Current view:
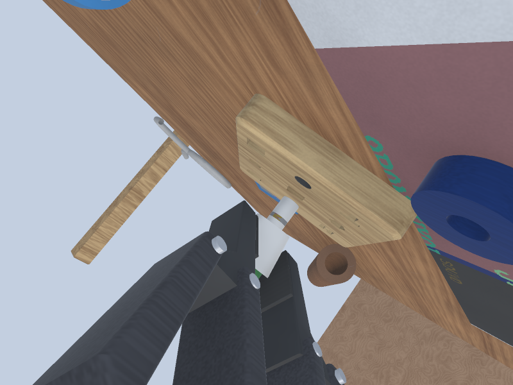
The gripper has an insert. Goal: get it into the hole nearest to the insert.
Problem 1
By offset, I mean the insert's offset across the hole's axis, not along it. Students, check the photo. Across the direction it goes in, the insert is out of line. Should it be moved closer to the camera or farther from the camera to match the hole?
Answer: Closer

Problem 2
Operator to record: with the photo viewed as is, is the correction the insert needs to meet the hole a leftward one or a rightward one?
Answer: Leftward

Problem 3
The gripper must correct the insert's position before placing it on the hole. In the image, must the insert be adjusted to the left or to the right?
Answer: To the left
